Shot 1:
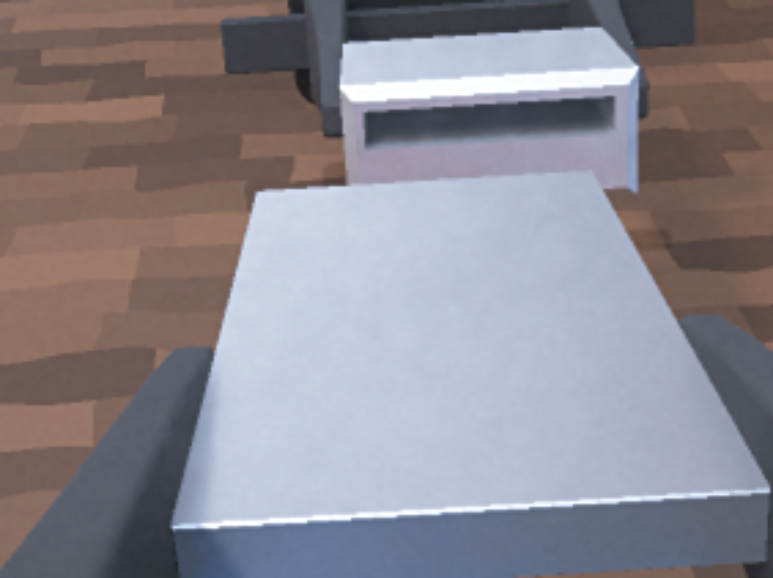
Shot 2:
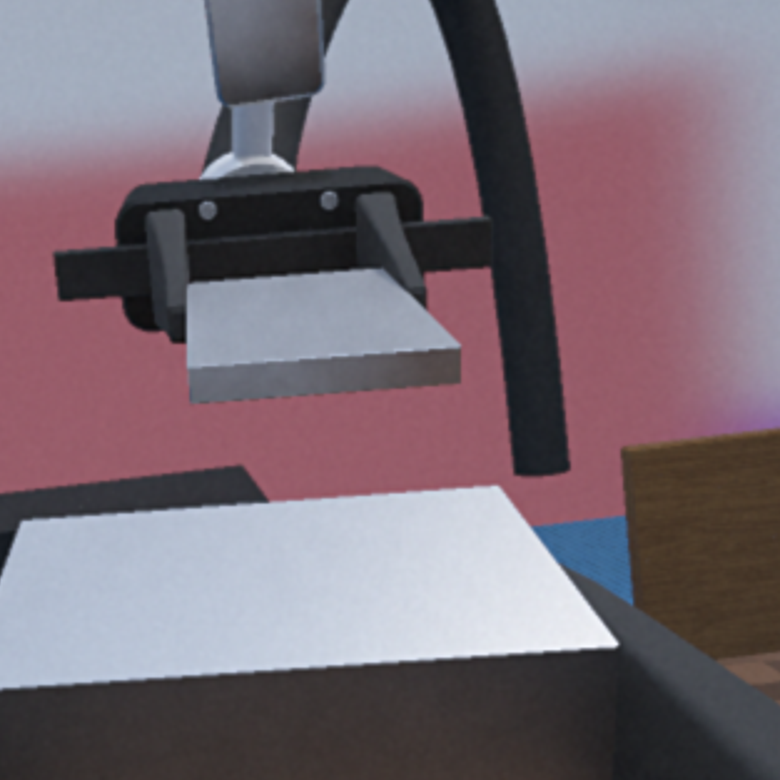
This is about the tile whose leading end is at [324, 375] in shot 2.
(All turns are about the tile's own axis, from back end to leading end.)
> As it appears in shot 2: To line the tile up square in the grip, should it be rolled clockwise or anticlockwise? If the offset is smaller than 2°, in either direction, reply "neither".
neither

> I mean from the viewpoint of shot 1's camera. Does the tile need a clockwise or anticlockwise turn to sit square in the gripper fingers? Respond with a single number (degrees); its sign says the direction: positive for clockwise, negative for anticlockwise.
0
